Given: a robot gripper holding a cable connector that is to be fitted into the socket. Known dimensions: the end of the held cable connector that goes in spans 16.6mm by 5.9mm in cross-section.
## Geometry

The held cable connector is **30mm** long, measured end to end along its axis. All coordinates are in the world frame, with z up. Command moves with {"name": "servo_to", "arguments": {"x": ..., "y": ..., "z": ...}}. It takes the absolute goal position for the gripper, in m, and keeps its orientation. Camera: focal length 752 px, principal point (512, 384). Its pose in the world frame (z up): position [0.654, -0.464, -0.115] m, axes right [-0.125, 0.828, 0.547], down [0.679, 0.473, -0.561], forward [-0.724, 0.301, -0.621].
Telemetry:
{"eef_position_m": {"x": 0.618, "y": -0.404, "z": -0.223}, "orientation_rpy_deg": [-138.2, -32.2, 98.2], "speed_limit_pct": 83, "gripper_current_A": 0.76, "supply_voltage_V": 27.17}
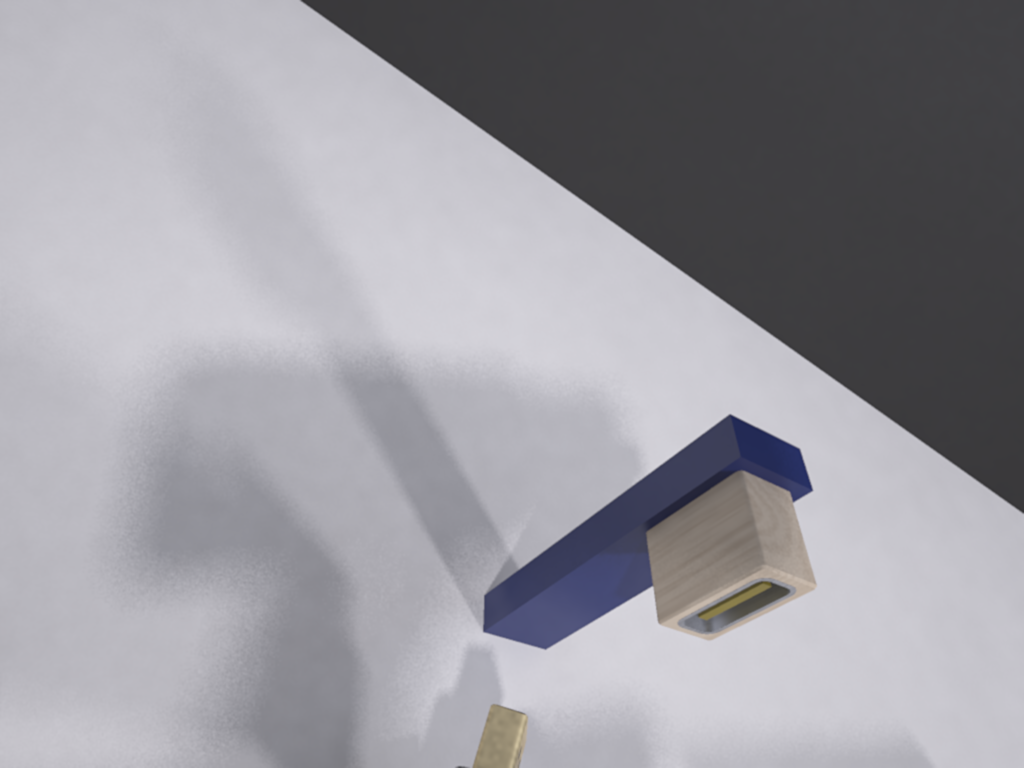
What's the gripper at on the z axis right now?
-0.223 m
